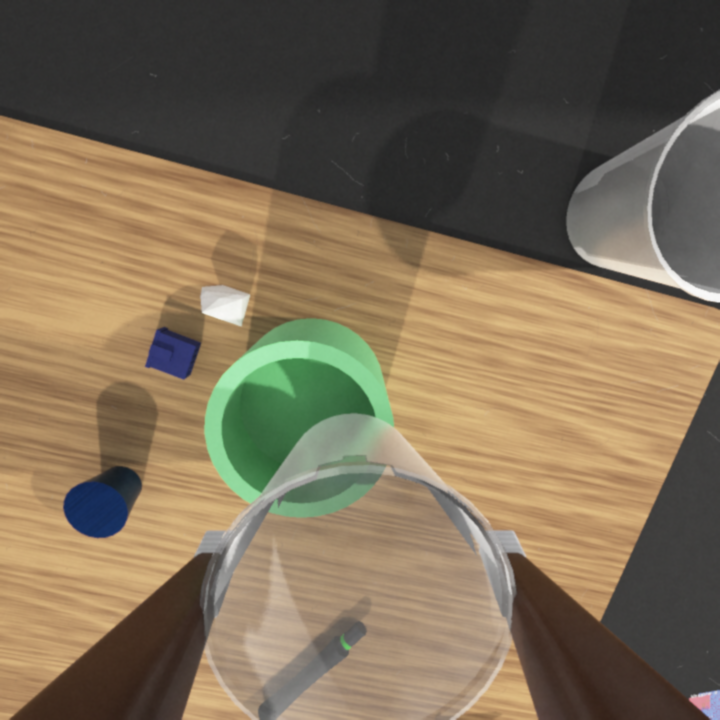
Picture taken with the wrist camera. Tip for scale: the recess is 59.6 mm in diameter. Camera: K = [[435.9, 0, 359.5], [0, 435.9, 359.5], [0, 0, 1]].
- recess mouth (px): (299, 433)
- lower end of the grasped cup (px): (352, 476)
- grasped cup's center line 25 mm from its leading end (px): (354, 508)
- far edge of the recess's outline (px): (292, 502)
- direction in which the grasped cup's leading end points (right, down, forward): [-0.04, -0.15, 0.99]
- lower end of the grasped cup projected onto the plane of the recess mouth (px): (352, 467)
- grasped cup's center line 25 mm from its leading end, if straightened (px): (352, 515)
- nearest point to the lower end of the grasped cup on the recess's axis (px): (297, 441)
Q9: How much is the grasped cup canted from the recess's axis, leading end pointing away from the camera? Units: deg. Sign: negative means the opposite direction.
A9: 5
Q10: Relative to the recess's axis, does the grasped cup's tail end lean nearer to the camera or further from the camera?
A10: nearer
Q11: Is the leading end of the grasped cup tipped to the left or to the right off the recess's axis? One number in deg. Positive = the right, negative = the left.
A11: -1
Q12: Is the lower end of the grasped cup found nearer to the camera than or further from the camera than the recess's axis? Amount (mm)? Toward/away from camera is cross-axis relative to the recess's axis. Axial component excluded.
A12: further, 11.4 mm
